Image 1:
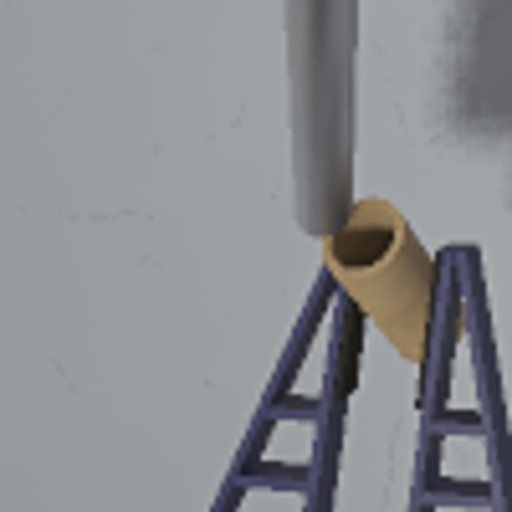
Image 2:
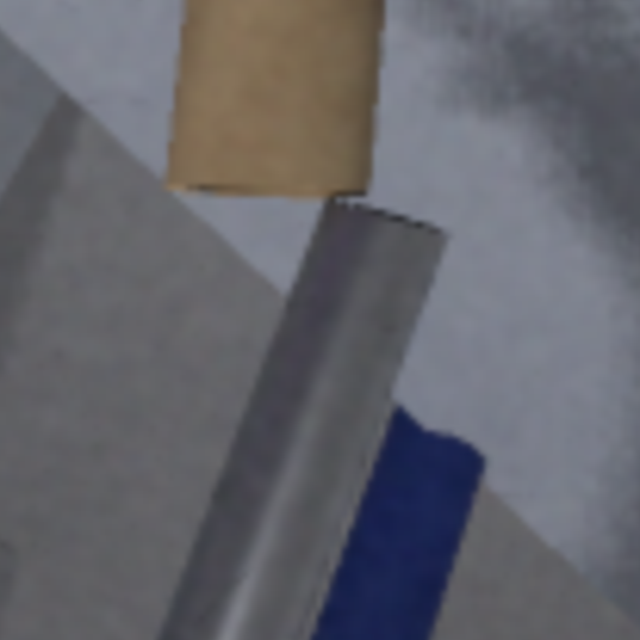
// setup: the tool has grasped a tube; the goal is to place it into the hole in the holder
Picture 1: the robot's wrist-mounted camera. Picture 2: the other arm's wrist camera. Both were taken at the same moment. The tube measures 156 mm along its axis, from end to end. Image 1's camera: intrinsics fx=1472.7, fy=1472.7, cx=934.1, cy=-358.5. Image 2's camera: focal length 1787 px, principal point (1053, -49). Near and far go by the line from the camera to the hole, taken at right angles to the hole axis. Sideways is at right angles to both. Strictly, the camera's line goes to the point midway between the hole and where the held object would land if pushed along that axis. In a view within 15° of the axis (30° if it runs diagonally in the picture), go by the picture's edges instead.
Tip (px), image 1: (324, 210)
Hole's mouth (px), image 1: (363, 237)
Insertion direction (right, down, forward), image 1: [0.00, 0.68, 0.74]
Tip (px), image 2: (389, 215)
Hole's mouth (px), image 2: (269, 191)
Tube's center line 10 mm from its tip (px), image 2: (329, 374)
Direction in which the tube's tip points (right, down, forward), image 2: [0.29, -0.94, 0.19]
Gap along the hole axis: 1 mm
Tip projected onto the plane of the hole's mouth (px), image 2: (391, 195)
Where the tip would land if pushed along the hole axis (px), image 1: (327, 213)

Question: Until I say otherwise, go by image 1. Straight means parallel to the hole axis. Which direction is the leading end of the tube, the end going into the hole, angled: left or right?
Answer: left

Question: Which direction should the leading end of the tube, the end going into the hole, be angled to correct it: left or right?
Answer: right

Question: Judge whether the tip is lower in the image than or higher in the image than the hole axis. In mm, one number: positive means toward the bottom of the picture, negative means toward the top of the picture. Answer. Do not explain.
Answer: -3
